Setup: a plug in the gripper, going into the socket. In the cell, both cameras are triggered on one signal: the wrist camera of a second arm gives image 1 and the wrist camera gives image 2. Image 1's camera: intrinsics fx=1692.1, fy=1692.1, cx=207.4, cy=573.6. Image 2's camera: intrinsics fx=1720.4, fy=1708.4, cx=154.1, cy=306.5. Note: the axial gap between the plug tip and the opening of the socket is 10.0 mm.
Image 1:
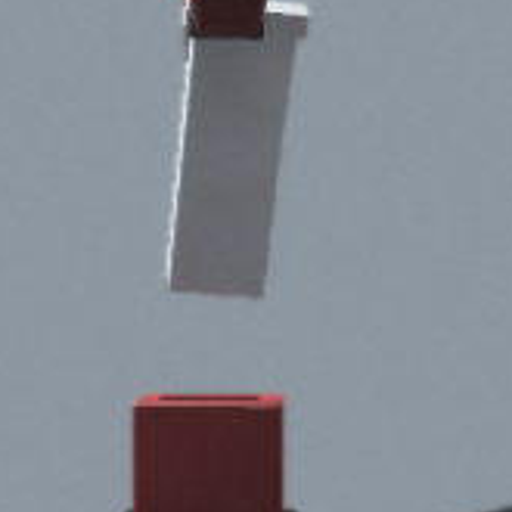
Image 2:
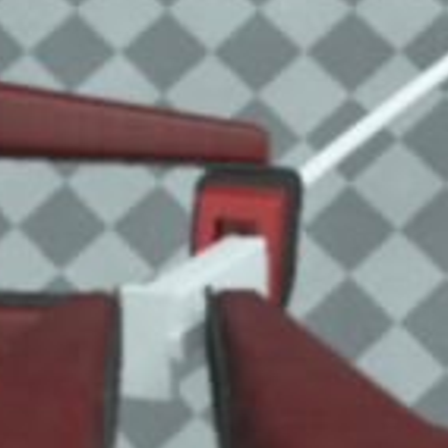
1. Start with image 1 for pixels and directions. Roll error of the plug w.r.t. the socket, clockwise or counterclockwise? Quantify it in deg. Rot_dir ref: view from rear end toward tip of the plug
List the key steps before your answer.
Across its tip, its midline runs from (166,284) to (261,293)
Matched to the socket, that would run from (166,282) to (261,294)
So it's rolled about 5° counterclockwise
=> 5° counterclockwise
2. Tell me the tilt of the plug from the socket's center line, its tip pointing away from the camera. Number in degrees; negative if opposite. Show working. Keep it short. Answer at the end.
If it were straight, the plug would be seen about 88° from end-on
It's seen about 71° from end-on
Its rear end leans 88 - 71 = 17° toward the camera, so its tip points away from the camera
=> 17
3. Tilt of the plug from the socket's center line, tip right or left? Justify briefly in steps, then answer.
Tip at (214,288)
20 mm back along its center line: (239,72)
If it were straight, that would be at (214,67)
The difference has a component of 24.3 px right
At about 11.1 px/mm, that's 24.3 / 11.1 = 2.2 mm
Its rear end leans asin(2.2 / 20) = 6° that way, so its tip points left
=> left
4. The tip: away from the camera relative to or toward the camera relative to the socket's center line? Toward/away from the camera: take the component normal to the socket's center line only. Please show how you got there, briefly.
Tip at (214,288), socket at (209,397)
Gap along the axis ≈ 10.0 mm
Pushed straight in, it lands at (214,395)
Its miss has a component of 2.4 px away from the camera
Scale that way ≈ 0.96 px/mm
Offset = 2.4 / 0.96 = 2.5 mm
=> away
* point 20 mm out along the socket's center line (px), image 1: (210,178)
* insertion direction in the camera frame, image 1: [0.00, 0.98, 0.19]
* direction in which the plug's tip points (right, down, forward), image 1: [-0.11, 0.88, 0.47]
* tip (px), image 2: (247,278)
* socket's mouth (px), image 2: (233,259)
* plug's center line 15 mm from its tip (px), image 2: (191,315)
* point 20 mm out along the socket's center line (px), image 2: (215,288)
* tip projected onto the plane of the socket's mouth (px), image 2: (255,263)
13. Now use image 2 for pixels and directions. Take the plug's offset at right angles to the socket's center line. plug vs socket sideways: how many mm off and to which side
2.4 mm, right
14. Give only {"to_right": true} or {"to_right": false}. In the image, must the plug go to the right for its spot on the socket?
{"to_right": false}
